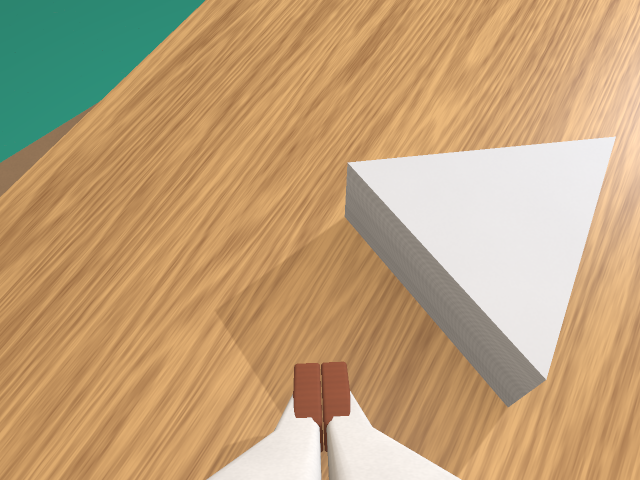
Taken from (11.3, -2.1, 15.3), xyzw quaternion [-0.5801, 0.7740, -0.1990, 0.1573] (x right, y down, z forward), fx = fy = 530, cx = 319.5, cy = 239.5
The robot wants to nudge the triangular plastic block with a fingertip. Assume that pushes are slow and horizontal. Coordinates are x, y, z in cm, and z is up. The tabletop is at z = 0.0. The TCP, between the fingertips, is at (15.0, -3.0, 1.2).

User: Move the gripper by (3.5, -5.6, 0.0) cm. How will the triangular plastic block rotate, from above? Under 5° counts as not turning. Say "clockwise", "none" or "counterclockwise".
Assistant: clockwise

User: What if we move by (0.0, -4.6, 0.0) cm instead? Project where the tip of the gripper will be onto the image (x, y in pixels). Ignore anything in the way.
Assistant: (478, 329)

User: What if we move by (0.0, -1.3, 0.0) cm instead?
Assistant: (368, 362)
